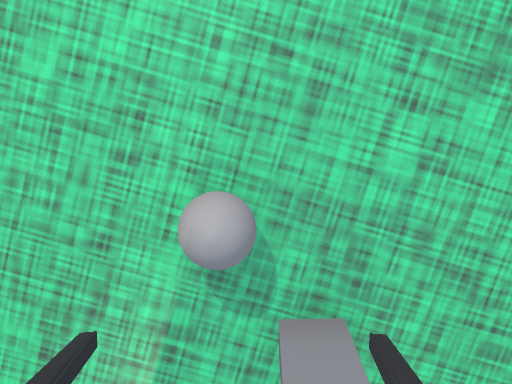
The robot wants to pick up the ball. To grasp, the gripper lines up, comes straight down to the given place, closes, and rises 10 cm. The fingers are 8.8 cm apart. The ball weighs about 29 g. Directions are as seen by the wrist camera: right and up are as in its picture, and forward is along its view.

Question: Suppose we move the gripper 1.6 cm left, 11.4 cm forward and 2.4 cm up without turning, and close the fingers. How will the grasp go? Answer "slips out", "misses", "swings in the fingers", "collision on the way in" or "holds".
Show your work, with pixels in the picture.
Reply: Open fingertips: (138, 232) and (292, 232)
Their height above the table: 2.7 cm
Way in: clear.
The fingers overlap it by 1.9 cm from their tips.
Width at the pads: 4.3 cm
Once gripped, the pads press on it about 10° from head-on.
Weight: about 29 g
Center of mass: (217, 230), 0.0 cm horizontally from the middle of where it's gripped
The pads can hold that.
Answer: holds
